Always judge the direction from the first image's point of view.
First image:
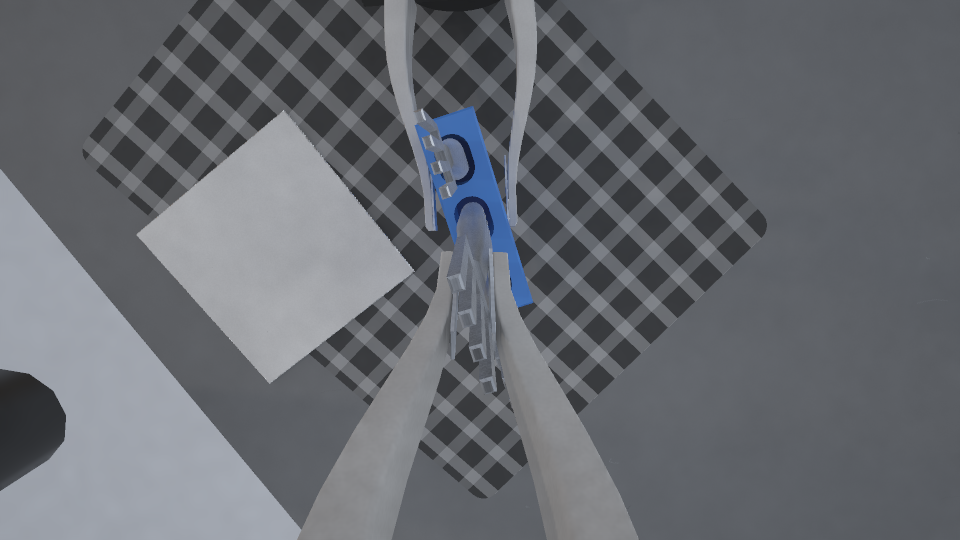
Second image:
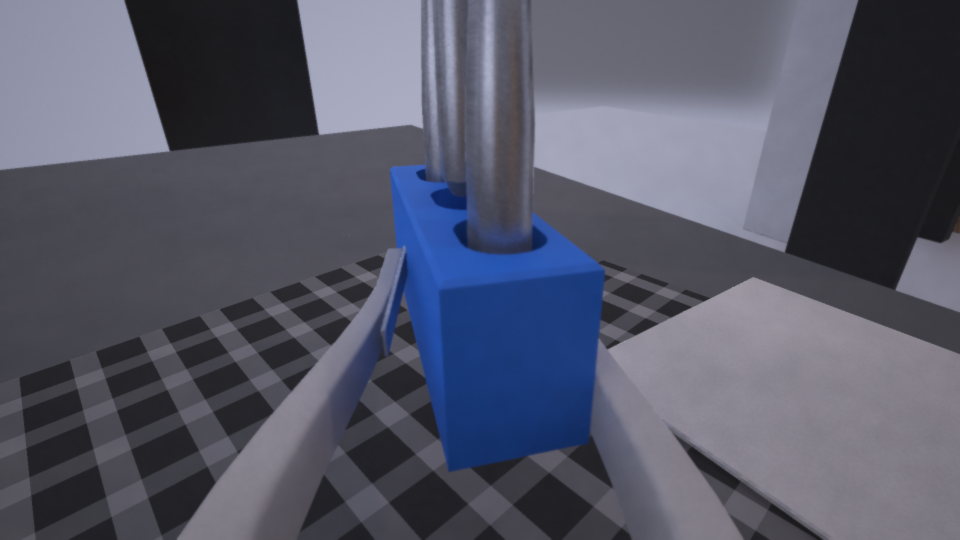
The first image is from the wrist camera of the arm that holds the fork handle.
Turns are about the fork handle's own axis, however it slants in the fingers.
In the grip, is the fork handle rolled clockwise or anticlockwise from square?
anticlockwise
